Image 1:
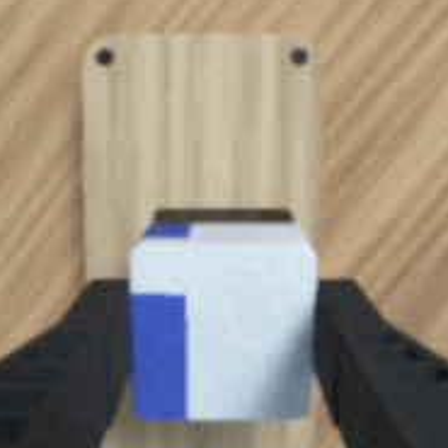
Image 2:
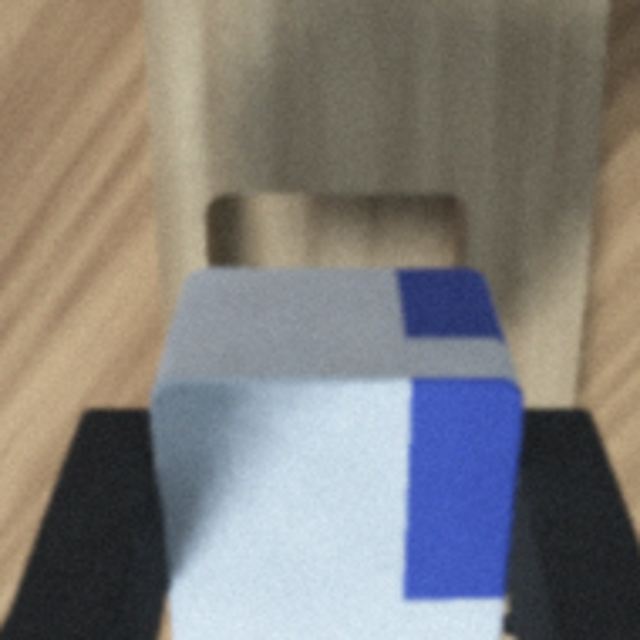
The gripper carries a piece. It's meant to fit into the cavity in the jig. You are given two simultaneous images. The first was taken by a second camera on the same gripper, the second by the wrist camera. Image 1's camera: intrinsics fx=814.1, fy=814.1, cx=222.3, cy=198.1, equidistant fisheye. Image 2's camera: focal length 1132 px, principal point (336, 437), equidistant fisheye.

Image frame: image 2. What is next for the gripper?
It's lined up and straight, so slide it straight in.
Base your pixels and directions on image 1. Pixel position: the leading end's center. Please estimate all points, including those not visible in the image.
(223, 301)
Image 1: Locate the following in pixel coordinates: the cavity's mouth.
(222, 277)
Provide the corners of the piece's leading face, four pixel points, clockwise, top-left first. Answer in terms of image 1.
(145, 225), (301, 225), (298, 373), (148, 373)
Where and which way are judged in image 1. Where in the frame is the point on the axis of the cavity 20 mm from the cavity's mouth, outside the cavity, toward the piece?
(222, 297)
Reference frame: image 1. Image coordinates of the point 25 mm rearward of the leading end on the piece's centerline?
(222, 333)
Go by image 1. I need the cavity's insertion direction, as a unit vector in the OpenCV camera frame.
[0.00, -0.12, 0.99]
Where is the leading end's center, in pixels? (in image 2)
(335, 401)
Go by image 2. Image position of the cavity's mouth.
(336, 314)
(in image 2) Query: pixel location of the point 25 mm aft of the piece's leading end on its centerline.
(337, 525)
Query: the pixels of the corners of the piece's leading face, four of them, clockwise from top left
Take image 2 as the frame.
(185, 271), (485, 270), (468, 518), (202, 519)
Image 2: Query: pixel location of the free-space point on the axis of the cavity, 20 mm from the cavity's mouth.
(336, 383)
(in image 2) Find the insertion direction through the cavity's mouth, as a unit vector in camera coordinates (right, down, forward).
[0.00, -0.51, 0.86]
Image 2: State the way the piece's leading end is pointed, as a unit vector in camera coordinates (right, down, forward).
[-0.01, -0.51, 0.86]
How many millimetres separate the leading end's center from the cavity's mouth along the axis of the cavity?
24 mm
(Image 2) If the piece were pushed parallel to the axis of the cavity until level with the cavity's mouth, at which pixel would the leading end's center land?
(335, 315)
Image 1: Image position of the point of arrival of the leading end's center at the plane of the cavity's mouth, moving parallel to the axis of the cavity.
(223, 277)
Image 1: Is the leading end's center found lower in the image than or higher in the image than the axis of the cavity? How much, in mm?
0 mm
